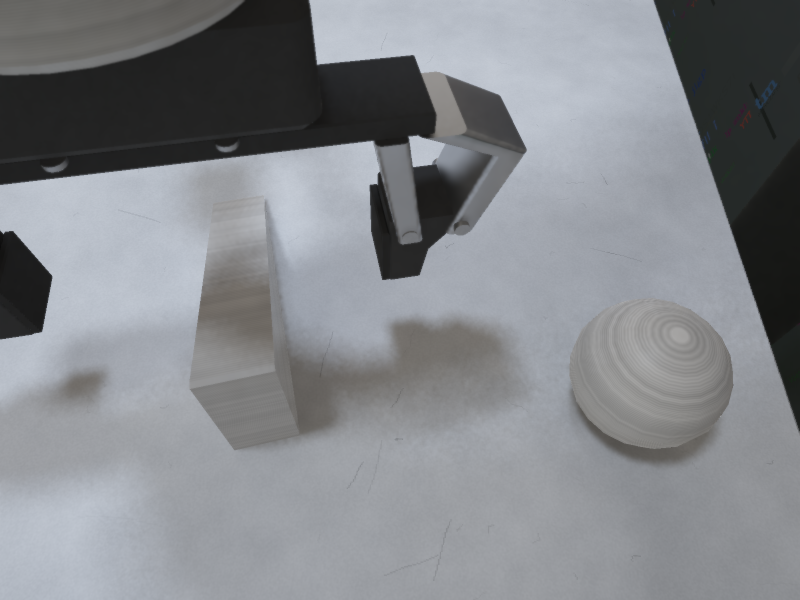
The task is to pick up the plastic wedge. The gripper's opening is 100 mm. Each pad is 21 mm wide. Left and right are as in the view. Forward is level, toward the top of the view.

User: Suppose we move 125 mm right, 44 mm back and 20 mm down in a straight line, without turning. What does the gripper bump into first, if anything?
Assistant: The plastic wedge
